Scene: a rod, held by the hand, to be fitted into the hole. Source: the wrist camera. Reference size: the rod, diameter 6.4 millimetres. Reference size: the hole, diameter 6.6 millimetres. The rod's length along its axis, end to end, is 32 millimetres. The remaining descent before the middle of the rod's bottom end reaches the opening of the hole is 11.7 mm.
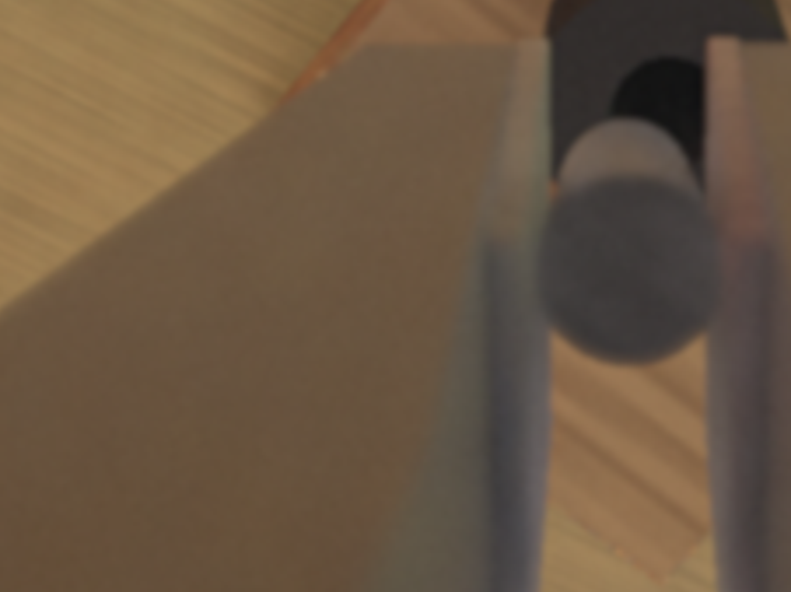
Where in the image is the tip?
(625, 184)
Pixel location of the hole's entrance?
(669, 113)
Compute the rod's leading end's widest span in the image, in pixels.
128 px
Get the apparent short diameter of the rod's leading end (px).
126 px
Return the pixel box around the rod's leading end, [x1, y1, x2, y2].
[561, 120, 688, 248]
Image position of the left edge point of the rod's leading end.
(561, 186)
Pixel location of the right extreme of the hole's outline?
(727, 110)
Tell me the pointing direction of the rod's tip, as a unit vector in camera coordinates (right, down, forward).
[-0.01, 0.06, 1.00]
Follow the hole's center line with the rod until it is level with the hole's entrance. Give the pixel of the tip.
(625, 114)
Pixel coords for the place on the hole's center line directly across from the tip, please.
(674, 182)
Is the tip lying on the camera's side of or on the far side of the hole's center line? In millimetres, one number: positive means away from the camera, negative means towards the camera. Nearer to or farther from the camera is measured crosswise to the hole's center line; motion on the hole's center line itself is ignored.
0.0
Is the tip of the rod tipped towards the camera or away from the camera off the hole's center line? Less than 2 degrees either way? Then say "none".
Away
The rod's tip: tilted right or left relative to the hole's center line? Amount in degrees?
Left, 1 degree
